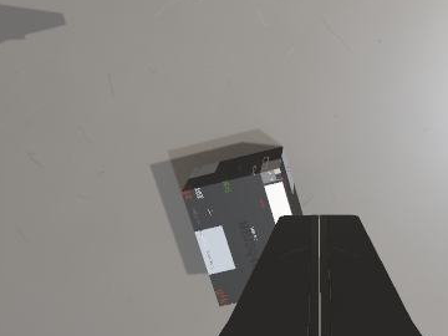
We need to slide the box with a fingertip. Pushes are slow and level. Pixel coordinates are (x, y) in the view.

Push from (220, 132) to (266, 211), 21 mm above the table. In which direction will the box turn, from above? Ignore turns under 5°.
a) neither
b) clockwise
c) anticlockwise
b

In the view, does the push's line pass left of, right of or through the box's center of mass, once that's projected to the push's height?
Right of it

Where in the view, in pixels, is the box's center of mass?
(252, 224)

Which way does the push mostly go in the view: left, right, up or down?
down
